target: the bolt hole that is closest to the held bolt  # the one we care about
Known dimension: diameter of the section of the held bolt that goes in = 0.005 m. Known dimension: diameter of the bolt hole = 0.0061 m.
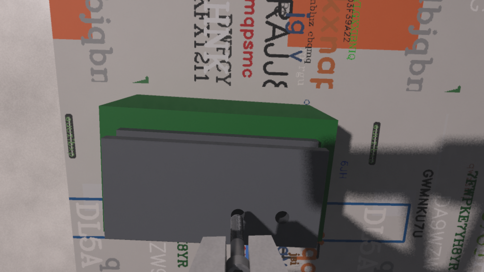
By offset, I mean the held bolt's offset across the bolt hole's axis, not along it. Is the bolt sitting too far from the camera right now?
No
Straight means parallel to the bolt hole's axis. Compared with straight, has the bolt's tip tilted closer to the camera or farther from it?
Closer to the camera.
